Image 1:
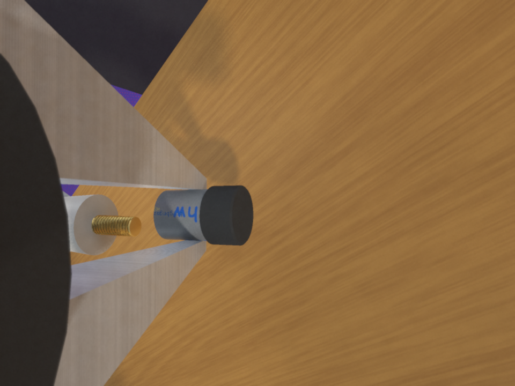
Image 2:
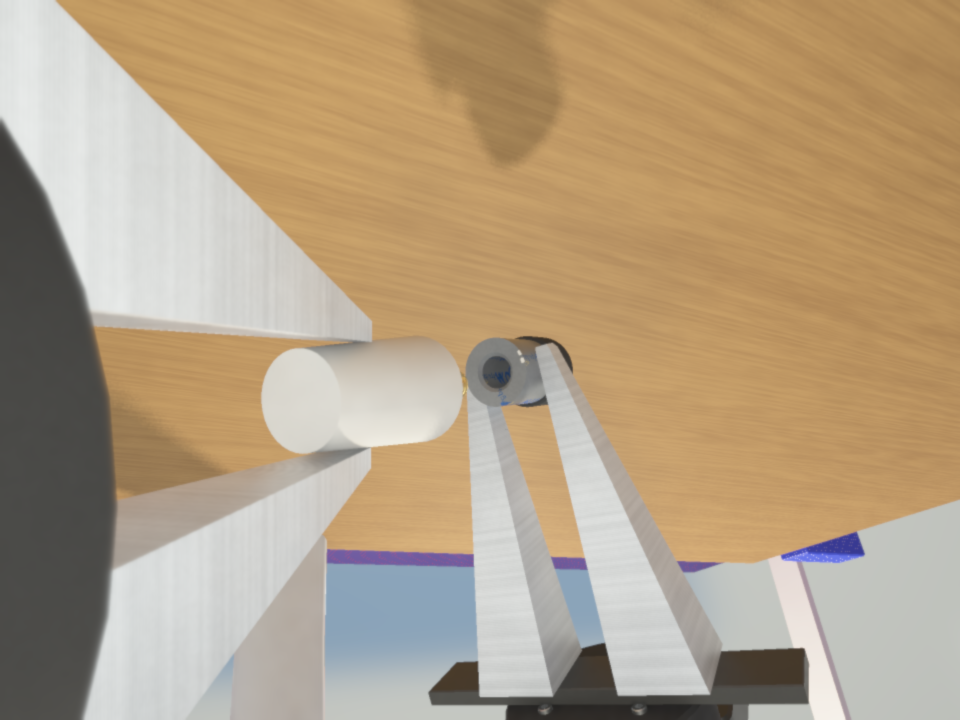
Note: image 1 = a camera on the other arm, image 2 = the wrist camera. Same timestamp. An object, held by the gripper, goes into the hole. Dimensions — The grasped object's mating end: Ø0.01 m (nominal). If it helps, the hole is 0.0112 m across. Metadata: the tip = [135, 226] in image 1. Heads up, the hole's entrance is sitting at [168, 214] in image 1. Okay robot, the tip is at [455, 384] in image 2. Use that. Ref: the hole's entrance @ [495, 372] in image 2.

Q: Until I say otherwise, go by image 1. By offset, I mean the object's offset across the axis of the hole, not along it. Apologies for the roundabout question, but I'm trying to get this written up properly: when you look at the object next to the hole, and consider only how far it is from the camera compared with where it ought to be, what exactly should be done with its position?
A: Move it farther from the camera
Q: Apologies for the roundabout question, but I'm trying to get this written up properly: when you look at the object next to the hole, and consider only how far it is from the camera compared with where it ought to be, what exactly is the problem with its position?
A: It's too close to the camera
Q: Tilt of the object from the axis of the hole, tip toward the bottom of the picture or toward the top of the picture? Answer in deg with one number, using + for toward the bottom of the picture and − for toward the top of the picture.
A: 1
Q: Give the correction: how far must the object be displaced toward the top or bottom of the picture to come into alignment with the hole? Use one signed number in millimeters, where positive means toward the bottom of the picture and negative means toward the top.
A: -6.0 mm
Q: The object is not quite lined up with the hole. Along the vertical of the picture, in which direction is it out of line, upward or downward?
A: Downward
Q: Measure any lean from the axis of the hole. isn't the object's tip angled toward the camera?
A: no
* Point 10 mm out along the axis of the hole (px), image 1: [151, 214]
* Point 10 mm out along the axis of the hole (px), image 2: [480, 372]
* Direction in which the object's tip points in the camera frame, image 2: [0.46, -0.03, 0.89]
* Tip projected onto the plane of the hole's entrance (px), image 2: [482, 383]
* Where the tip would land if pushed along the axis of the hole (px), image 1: [165, 227]
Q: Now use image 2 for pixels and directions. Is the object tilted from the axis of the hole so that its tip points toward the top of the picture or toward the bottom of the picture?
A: Up
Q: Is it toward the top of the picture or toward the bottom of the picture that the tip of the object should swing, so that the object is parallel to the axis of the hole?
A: Down
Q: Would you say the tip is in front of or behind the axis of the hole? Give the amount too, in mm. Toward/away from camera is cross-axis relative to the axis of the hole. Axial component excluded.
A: Behind, 5.2 mm
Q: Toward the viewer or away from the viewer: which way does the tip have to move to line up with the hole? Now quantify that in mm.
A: Toward, 5.2 mm
